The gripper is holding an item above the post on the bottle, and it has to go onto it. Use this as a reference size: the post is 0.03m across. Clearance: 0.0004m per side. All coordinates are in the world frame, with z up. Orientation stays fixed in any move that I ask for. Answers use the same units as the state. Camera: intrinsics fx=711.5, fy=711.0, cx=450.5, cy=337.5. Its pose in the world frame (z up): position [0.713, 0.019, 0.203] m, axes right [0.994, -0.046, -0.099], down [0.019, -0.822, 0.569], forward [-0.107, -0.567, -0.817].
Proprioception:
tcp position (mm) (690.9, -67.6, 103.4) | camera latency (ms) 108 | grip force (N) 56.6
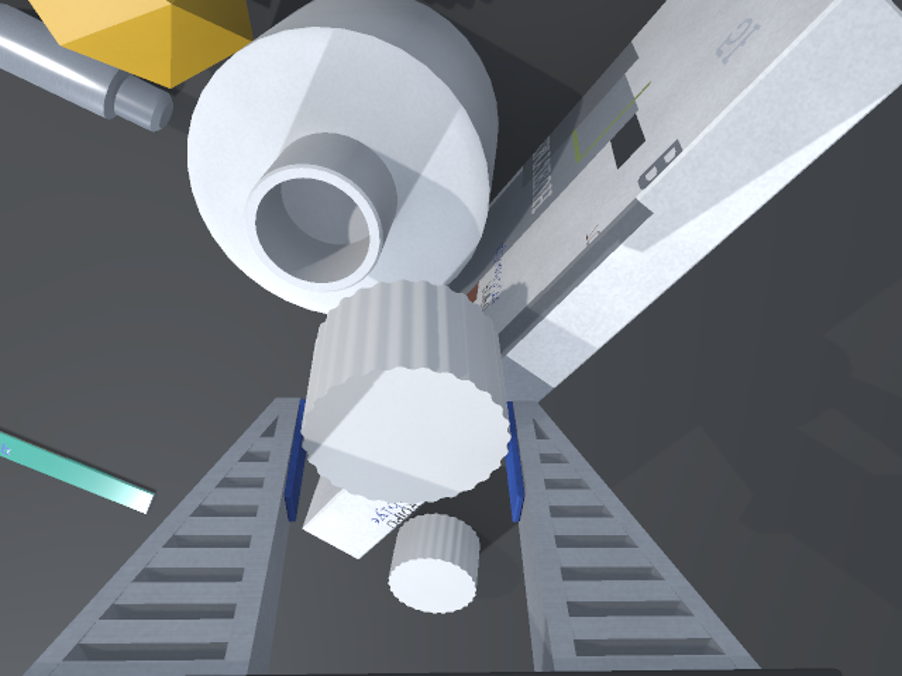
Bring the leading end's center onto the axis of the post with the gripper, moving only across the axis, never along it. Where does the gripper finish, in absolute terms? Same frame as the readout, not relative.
(668.7, -51.2, 103.4)
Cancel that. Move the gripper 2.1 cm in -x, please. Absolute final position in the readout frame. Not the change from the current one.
(669.9, -67.6, 103.4)
